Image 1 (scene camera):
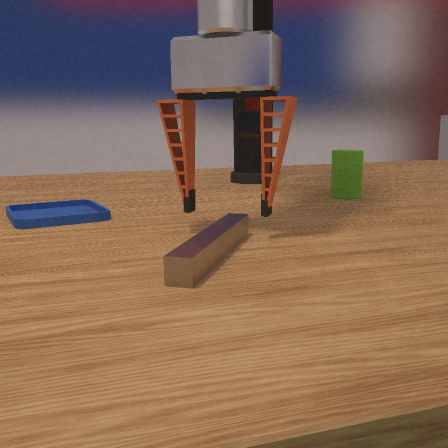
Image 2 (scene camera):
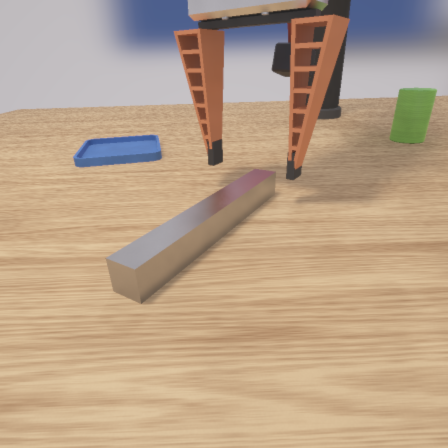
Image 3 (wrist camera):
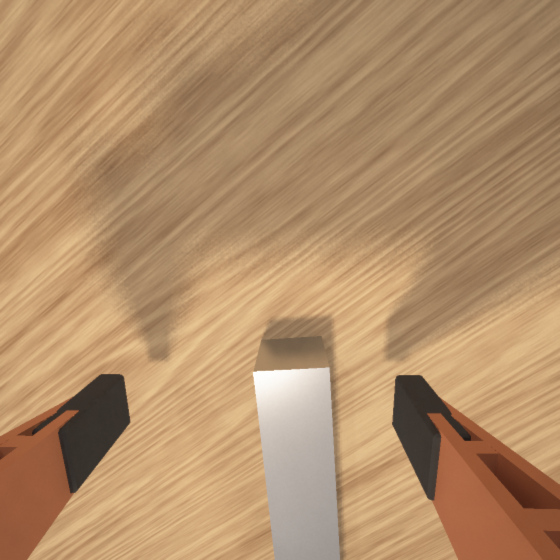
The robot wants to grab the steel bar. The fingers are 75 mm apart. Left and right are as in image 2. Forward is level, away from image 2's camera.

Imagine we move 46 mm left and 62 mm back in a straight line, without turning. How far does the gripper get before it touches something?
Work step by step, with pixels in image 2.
Path of the gripper's tip: (251, 169) to (197, 196)
Height above the table: 23 mm to 23 mm
Nothing is in the way.
Answer: All the way
